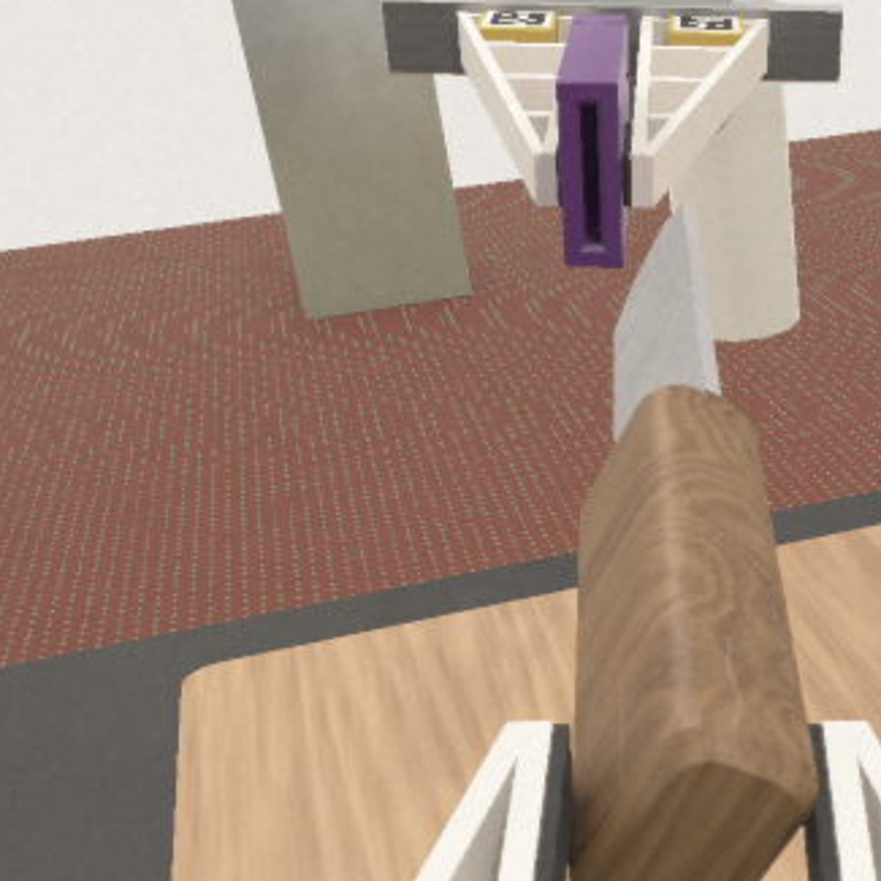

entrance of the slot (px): (590, 178)
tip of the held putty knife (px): (652, 253)
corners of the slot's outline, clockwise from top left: (578, 105), (596, 106), (601, 247), (584, 247)
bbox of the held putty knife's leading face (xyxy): [633, 222, 670, 283]
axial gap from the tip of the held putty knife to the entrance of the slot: 26.9 mm
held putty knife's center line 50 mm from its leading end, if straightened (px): (646, 390)
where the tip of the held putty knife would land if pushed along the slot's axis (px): (654, 198)
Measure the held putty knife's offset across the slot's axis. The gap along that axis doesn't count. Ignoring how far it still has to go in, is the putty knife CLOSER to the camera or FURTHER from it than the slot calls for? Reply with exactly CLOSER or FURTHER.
FURTHER
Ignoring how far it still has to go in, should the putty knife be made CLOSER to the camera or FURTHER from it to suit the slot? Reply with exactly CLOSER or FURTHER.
CLOSER
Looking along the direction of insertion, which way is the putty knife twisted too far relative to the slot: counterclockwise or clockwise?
clockwise
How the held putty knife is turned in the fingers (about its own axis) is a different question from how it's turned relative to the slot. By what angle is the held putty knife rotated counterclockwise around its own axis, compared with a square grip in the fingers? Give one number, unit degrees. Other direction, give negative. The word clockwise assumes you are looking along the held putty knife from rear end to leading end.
-28
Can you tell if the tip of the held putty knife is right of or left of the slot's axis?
right
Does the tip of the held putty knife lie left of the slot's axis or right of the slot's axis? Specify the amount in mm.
right, 10.9 mm
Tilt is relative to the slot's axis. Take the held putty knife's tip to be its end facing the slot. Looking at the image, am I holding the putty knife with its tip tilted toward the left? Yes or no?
Yes
